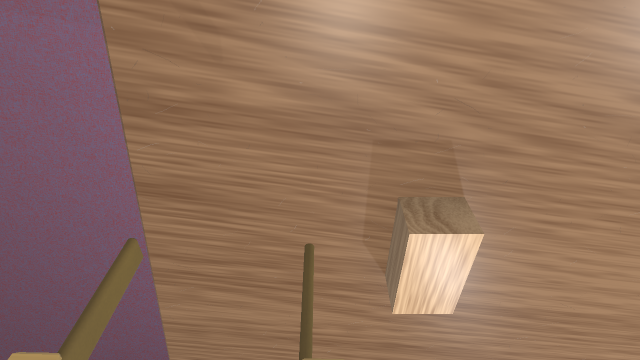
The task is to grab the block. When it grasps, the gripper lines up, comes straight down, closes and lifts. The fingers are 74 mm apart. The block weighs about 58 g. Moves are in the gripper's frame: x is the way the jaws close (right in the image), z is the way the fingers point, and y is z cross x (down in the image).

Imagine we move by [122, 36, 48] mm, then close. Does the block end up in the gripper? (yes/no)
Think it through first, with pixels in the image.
Open fingertips: [381, 235] and [495, 238]
Their height above the table: 8 mm
Way in: clear.
The fingers overlap it by 24 mm from their tips.
Width at the pads: 40 mm
Once gripped, the pads press on it head-on.
Weight: about 58 g
Center of mass: [426, 257], 11 mm horizontally from the middle of where it's gripped
The pads can hold that.
Answer: yes
